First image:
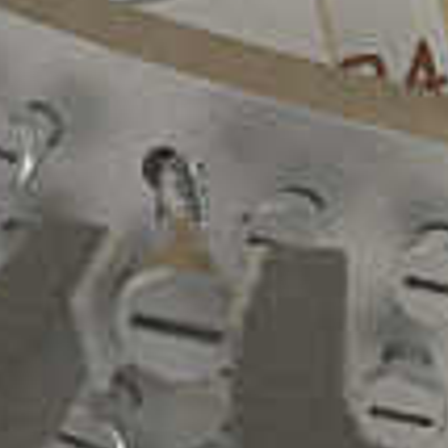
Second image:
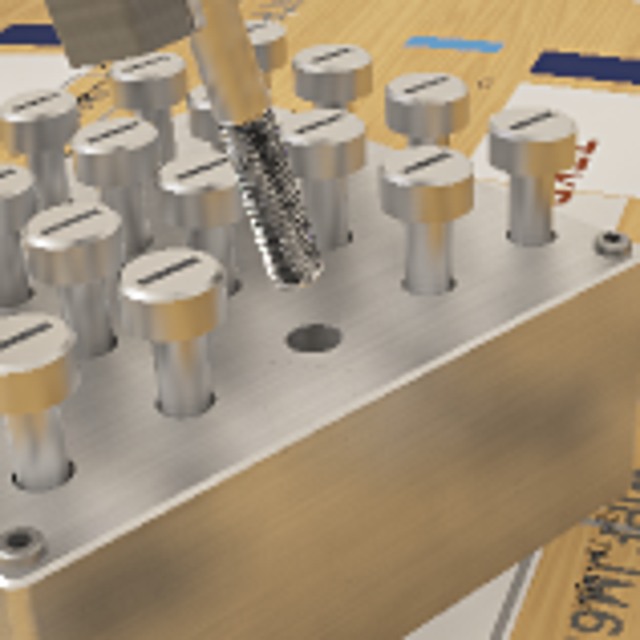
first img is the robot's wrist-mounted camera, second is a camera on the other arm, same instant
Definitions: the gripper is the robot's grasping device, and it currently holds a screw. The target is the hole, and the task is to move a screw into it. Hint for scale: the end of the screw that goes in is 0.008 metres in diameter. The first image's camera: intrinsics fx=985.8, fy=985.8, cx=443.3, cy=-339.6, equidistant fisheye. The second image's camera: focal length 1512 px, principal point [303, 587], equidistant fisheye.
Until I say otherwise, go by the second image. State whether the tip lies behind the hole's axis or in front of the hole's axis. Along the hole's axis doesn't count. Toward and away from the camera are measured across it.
in front
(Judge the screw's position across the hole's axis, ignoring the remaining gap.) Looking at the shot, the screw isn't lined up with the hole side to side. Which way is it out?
Left
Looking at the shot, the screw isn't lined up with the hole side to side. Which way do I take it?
Right
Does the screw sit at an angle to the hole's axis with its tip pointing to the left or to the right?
right
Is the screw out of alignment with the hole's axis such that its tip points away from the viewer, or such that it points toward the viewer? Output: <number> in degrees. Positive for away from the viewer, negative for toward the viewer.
9
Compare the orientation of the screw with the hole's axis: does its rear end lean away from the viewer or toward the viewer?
toward
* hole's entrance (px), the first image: [165, 169]
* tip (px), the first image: [184, 175]
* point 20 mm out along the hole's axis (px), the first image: [131, 198]
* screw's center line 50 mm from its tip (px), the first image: [177, 307]
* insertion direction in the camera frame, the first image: [0.01, 0.25, 0.97]
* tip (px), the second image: [297, 273]
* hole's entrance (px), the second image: [314, 338]
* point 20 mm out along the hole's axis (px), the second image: [306, 223]
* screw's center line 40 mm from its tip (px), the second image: [218, 39]
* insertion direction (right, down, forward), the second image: [0.06, 0.77, 0.63]
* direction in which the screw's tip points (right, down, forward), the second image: [0.25, 0.64, 0.73]
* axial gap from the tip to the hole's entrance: 16.0 mm
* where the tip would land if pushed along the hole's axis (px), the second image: [304, 367]
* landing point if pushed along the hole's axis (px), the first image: [207, 153]
